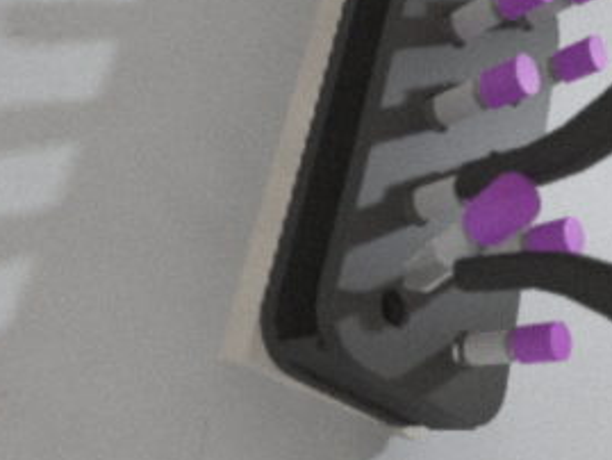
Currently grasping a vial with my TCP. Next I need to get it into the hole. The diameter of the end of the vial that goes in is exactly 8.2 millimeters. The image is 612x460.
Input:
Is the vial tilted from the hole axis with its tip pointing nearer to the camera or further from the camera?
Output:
Further

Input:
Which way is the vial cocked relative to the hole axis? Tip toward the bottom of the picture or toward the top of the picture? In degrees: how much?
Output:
Down, 12°
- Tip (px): (407, 284)
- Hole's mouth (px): (396, 307)
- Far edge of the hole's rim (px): (407, 304)
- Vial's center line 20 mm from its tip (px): (443, 256)
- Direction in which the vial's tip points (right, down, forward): [-0.24, 0.22, 0.95]
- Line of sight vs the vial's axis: 29°
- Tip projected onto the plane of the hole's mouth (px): (394, 287)
